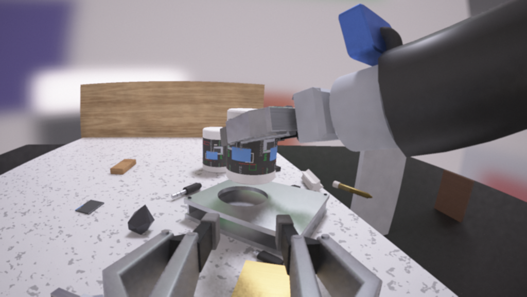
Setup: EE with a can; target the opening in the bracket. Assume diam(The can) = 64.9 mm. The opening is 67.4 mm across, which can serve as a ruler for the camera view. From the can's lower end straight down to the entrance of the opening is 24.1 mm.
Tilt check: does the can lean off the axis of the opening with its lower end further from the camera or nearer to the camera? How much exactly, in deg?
0 deg
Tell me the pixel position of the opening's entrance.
(242, 195)
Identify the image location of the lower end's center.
(250, 176)
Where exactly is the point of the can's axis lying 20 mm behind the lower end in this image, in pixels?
(251, 162)
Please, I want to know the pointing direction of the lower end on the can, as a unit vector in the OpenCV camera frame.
[-0.05, 0.97, 0.23]
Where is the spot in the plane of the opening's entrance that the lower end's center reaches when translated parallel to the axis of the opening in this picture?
(249, 193)
